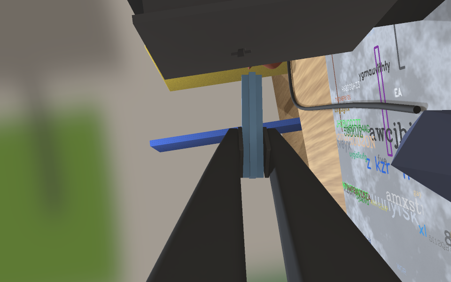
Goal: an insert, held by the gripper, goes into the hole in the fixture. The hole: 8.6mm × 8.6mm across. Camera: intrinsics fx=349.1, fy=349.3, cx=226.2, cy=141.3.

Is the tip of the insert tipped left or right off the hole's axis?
Right
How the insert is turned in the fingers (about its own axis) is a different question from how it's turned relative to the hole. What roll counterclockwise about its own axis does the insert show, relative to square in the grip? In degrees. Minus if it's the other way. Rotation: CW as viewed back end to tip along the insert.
0
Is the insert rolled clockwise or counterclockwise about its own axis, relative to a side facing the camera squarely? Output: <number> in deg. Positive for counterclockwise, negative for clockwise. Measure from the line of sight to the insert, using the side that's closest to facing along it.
-4
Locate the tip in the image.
(251, 75)
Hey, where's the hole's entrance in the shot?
(241, 52)
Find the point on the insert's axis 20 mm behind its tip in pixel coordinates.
(252, 122)
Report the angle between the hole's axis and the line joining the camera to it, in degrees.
68
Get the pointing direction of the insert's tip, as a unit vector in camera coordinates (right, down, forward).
[0.00, -0.98, 0.19]
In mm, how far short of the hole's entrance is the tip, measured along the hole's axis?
10.8 mm
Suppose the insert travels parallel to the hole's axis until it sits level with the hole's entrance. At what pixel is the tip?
(247, 51)
